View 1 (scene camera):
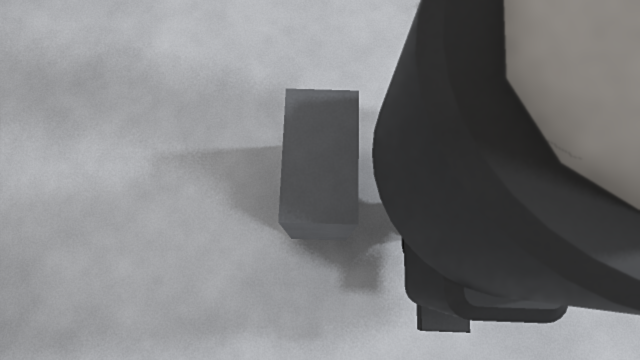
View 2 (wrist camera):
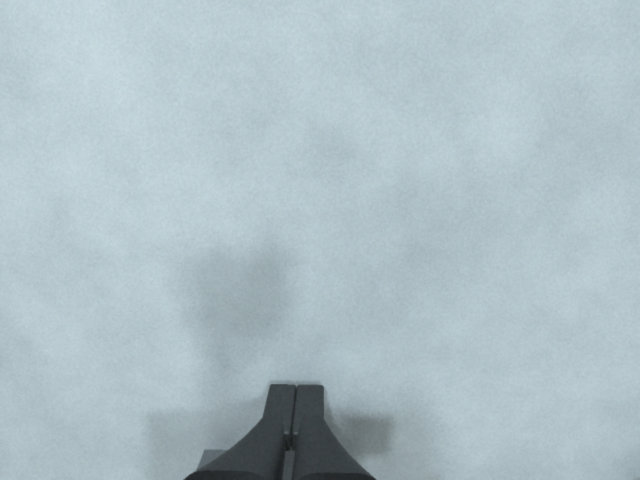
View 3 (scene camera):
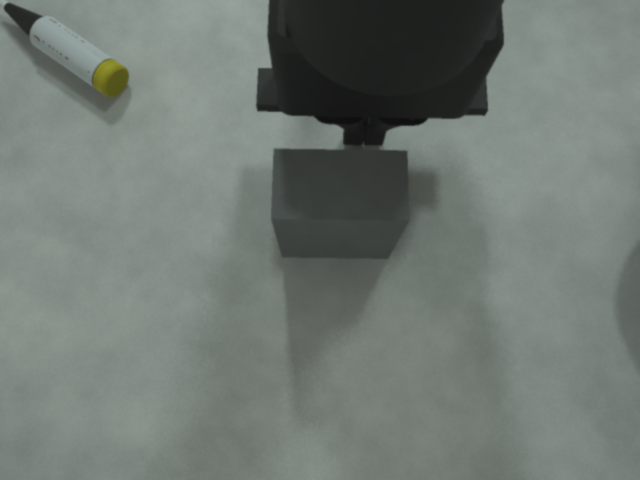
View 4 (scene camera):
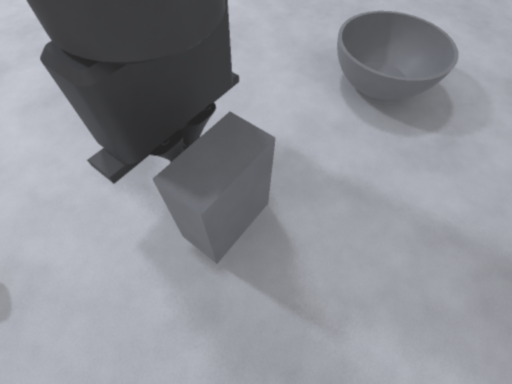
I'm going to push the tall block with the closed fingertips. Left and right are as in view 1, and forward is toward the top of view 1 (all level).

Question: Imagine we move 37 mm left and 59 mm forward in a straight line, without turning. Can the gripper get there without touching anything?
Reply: No.
